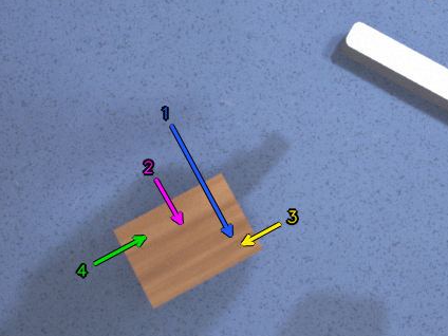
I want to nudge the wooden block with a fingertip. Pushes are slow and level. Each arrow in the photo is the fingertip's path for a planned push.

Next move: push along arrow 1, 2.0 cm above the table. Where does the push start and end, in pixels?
From (171, 126) to (230, 235)

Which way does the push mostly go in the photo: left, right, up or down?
down

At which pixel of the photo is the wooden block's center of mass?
(189, 238)

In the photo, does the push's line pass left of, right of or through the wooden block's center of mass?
Right of it

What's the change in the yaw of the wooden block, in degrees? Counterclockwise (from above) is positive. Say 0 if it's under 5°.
-48
